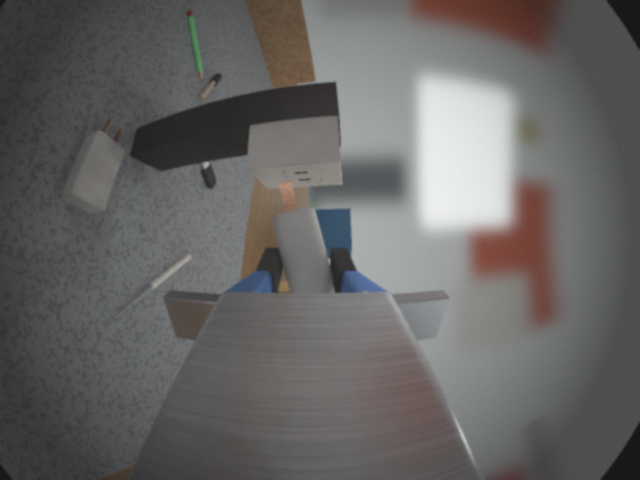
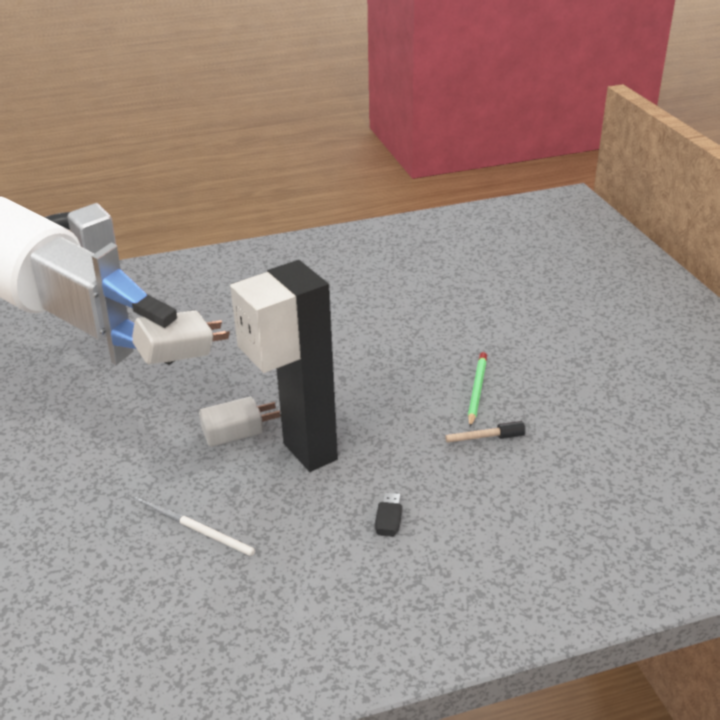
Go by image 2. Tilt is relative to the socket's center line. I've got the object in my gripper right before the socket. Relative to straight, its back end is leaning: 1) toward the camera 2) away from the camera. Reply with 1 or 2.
1

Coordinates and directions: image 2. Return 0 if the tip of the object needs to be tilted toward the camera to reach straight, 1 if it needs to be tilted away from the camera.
0

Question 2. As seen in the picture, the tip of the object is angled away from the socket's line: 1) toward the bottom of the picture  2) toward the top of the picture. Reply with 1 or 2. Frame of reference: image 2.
1

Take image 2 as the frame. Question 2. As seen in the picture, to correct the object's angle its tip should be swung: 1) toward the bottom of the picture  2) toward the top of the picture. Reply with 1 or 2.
2

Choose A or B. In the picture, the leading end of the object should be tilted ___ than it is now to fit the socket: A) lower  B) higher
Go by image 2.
B

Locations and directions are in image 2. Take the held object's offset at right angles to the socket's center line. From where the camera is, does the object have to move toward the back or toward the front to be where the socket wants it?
front

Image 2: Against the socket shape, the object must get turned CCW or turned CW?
CCW

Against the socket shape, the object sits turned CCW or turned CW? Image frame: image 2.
CW

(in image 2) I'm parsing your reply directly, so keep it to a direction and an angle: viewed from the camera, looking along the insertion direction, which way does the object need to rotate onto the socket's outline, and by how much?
counterclockwise 9.1°
